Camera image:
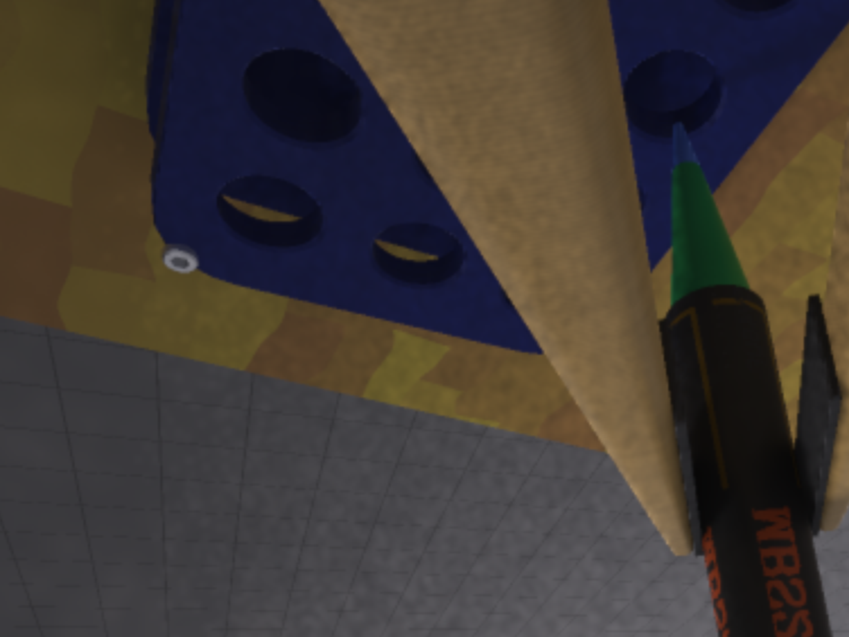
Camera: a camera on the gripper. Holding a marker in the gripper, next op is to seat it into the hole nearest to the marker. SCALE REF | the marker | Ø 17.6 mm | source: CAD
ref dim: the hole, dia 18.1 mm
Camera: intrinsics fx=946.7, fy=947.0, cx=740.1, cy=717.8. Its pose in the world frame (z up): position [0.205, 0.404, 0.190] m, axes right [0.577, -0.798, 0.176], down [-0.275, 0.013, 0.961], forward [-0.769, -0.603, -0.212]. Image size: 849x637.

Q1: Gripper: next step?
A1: It's lined up and straight, so slide it straight in.
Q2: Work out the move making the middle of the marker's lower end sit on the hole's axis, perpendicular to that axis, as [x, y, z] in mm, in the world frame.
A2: [-0.1, -0.1, 0.0]
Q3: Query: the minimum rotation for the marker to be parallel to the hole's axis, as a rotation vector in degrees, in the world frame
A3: [0, 0, 0]
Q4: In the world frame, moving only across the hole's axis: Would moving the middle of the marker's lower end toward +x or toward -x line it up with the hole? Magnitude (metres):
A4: 0.0001 m -x
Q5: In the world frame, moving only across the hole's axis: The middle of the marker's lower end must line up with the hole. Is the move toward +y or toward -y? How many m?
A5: 0.0001 m -y
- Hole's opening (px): [673, 99]
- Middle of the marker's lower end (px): [678, 126]
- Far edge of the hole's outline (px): [680, 139]
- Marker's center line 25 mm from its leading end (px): [701, 246]
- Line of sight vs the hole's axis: 45°
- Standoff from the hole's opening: 0.0061 m
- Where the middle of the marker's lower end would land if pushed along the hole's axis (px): [672, 98]
